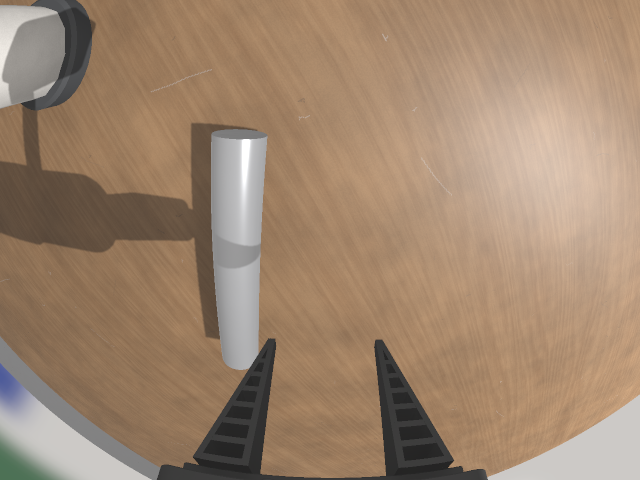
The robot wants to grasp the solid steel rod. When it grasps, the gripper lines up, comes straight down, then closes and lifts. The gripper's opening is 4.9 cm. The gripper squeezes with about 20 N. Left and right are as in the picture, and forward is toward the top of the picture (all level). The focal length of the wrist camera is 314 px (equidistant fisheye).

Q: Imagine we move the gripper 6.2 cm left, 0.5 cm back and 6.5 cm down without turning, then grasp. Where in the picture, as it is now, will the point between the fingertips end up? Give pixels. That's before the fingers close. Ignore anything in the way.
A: (235, 274)

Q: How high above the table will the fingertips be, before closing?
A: 2.4 cm

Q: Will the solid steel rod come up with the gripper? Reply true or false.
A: false

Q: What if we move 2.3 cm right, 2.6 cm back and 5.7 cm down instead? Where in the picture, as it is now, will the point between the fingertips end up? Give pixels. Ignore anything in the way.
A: (359, 308)

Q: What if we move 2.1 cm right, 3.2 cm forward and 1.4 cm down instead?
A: (371, 275)
